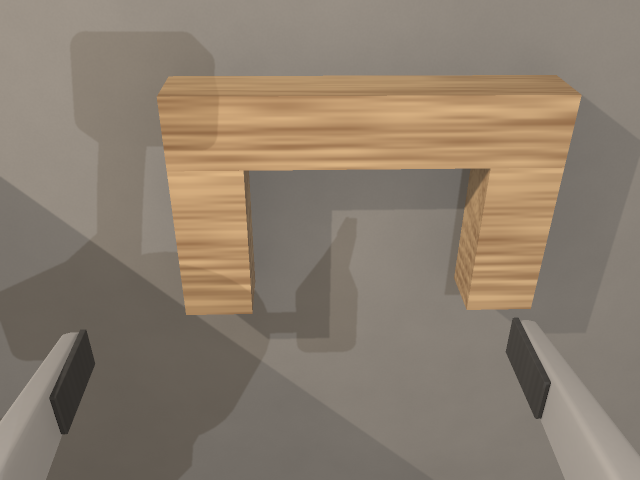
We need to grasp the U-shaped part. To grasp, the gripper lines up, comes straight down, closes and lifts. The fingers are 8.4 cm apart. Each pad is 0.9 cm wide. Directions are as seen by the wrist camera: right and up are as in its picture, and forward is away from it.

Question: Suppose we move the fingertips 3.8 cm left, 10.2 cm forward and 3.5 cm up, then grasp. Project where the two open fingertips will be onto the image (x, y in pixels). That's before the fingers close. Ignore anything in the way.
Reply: (93, 203) and (322, 198)

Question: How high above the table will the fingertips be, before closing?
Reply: 1.9 cm

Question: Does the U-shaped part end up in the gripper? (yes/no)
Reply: yes
